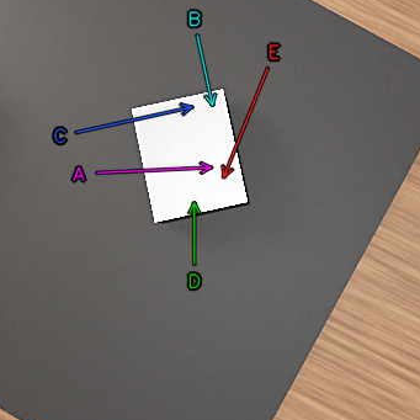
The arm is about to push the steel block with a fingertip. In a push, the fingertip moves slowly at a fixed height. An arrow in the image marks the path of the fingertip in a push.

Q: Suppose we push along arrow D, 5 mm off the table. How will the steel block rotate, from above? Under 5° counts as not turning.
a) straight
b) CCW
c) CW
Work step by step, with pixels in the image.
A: The push goes from (194, 264) to (194, 203).
In the image, it goes mostly up.
The center of mass is at (192, 158).
The push's line passes through the center of mass.
Pushing up, through the center of mass, slides it with almost no turn.
Answer: a
